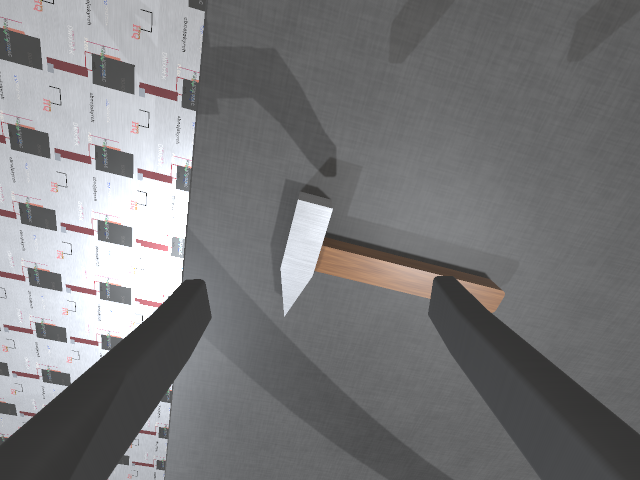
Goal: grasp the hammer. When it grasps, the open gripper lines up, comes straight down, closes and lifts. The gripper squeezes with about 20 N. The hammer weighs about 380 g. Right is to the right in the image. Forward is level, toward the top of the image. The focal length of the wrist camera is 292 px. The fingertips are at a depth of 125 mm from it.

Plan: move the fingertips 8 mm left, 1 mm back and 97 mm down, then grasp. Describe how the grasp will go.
It's held firmly, and lifts cleanly.
